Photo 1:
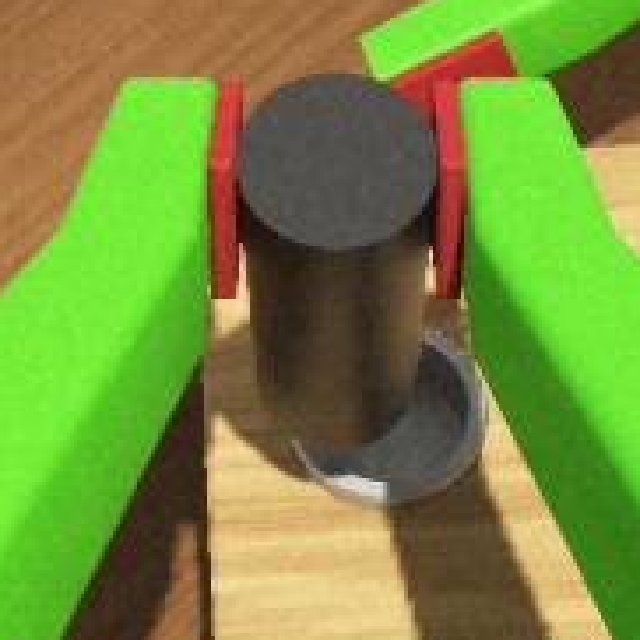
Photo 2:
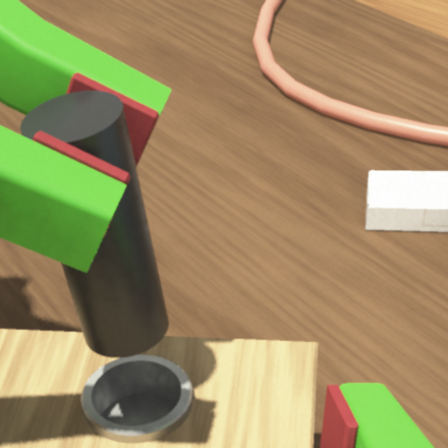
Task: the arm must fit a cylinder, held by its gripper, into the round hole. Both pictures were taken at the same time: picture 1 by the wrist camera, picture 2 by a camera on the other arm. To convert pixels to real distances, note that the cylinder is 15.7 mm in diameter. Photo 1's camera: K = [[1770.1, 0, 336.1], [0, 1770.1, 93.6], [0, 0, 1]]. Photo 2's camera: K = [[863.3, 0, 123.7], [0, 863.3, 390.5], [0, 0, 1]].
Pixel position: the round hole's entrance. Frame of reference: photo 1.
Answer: (387, 406)
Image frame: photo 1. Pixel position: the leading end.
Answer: (336, 373)
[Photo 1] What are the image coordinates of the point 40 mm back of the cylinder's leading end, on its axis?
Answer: (336, 171)
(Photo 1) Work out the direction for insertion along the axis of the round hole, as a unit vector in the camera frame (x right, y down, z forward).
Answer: [0.00, 0.60, 0.80]
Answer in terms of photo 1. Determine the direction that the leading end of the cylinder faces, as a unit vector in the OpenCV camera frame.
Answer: [0.00, 0.53, 0.85]
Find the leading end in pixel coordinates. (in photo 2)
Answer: (126, 328)
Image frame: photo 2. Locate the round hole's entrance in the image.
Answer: (136, 392)
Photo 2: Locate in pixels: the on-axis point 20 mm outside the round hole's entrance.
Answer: (124, 310)
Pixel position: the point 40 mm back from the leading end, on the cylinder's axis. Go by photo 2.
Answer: (74, 128)
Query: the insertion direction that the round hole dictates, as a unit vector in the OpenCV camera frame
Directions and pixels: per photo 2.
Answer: [0.11, 0.69, 0.71]
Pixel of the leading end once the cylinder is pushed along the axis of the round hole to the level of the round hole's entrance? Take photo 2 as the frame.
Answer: (132, 371)
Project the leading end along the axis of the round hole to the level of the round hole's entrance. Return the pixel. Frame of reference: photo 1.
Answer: (336, 424)
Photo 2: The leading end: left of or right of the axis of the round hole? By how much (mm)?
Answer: left, 0.1 mm
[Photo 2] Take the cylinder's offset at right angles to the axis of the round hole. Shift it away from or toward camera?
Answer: Toward
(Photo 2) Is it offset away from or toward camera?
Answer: Away
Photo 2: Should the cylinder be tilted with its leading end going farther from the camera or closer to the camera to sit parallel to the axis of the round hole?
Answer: farther
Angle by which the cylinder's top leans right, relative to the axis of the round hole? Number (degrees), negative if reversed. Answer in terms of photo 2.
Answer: -5
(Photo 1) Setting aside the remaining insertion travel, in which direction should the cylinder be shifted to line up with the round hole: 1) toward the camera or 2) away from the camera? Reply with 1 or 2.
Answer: 2
